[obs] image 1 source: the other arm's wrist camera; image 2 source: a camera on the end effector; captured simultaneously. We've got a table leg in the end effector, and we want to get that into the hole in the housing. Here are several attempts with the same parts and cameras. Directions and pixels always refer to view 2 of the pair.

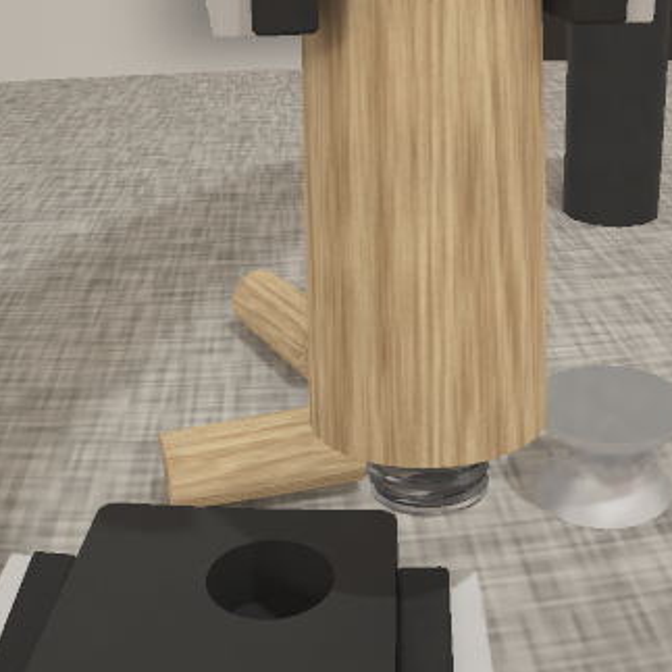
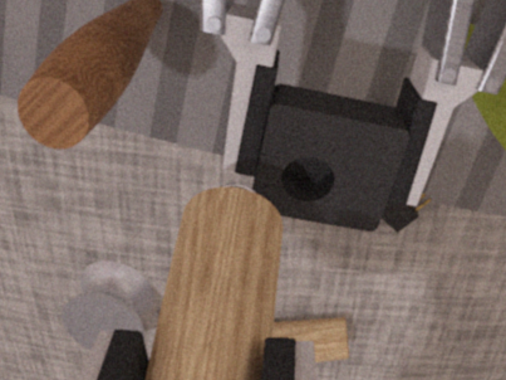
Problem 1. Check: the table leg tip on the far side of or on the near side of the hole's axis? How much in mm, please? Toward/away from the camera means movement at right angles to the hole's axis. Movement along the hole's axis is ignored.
Far side, 4 mm
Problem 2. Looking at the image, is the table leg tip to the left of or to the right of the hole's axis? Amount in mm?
Left, 22 mm
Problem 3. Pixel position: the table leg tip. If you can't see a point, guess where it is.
[236, 201]
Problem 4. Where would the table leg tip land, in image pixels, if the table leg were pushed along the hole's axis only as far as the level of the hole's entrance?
[239, 183]

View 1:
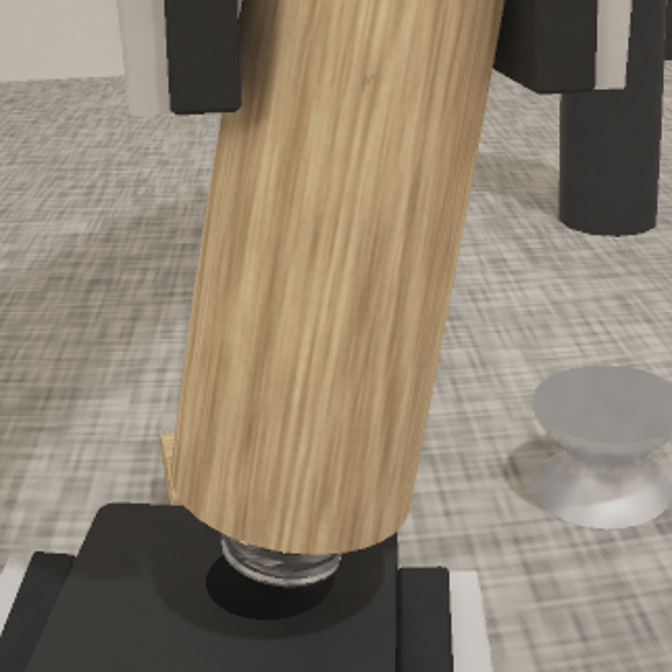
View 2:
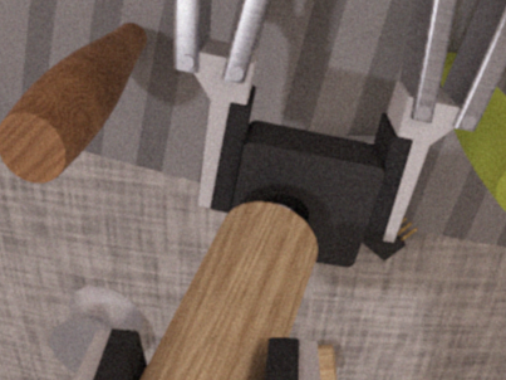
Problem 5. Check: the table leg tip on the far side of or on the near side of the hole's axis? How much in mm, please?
Near side, 1 mm
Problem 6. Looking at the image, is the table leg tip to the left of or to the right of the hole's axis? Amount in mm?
Left, 2 mm
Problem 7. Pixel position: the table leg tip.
[277, 222]
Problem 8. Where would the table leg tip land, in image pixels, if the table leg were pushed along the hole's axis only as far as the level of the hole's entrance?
[277, 214]

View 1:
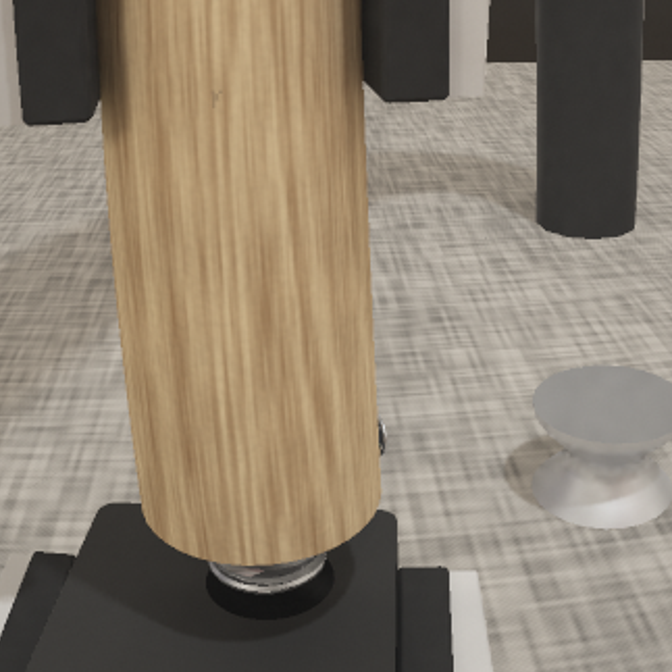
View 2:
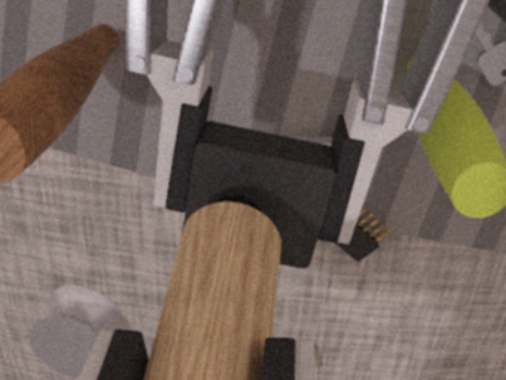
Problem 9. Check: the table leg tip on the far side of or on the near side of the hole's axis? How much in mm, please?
0 mm
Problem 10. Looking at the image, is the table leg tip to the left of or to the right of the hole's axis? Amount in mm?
0 mm
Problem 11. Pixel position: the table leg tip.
[235, 222]
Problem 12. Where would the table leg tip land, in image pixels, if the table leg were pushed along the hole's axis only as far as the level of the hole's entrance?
[236, 216]

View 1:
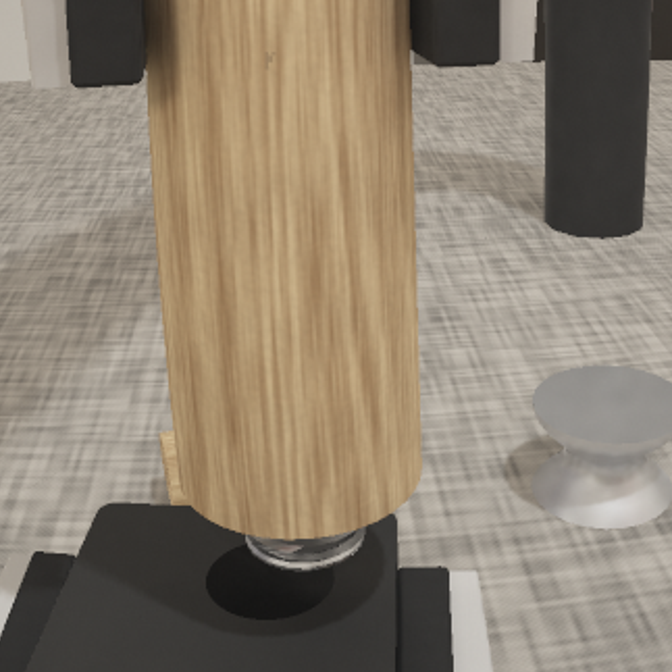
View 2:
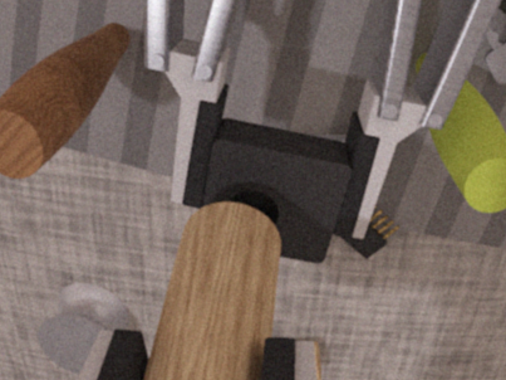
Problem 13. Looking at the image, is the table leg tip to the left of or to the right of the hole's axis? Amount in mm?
Left, 5 mm
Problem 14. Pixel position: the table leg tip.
[235, 222]
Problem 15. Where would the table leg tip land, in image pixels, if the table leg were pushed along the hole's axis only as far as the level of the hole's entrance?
[237, 211]

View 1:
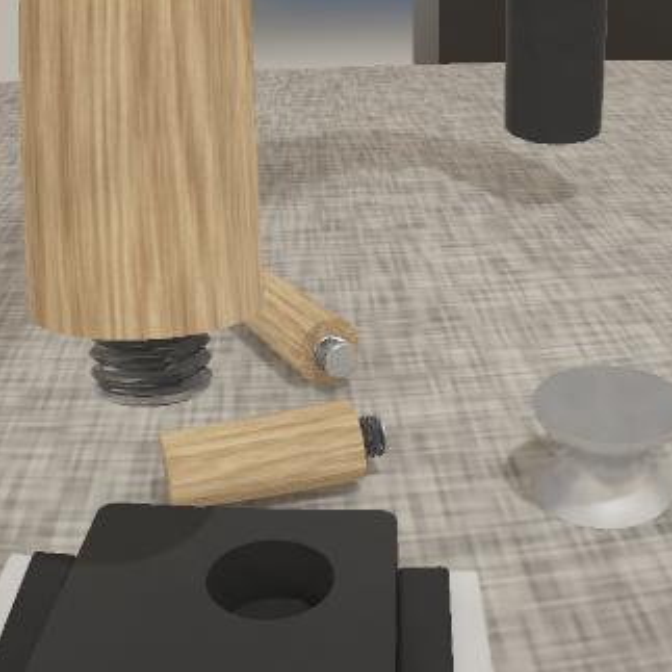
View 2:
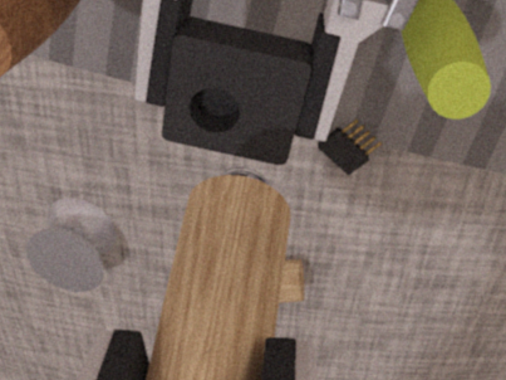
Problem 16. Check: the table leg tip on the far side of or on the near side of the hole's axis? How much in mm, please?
Far side, 7 mm
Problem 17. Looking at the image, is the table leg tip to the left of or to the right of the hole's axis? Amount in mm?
Right, 15 mm
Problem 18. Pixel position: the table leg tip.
[244, 184]
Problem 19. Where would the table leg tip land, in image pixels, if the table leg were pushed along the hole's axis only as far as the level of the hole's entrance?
[252, 138]

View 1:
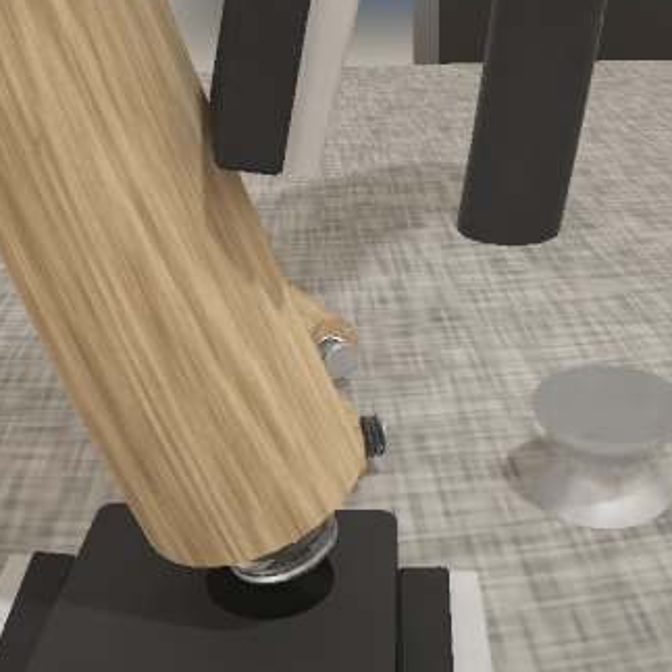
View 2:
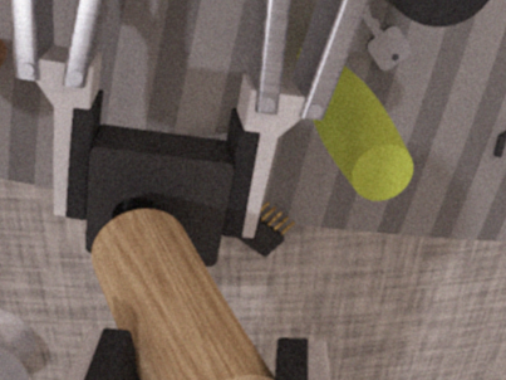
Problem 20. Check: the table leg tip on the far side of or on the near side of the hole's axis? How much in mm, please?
Far side, 3 mm
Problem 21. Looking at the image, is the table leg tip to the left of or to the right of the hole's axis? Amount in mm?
Left, 2 mm
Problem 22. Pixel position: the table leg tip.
[130, 232]
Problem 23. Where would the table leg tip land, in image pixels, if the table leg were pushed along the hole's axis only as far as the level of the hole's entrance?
[131, 226]
